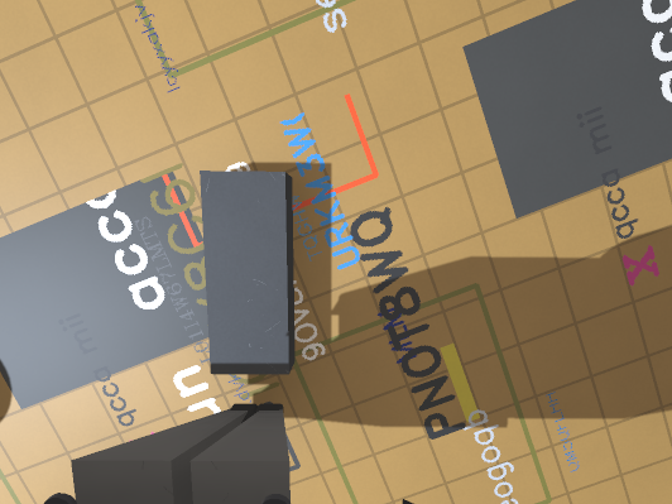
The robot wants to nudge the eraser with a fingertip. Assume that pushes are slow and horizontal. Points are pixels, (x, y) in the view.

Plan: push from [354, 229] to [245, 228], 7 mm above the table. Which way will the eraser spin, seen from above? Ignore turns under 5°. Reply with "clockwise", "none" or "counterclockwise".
counterclockwise
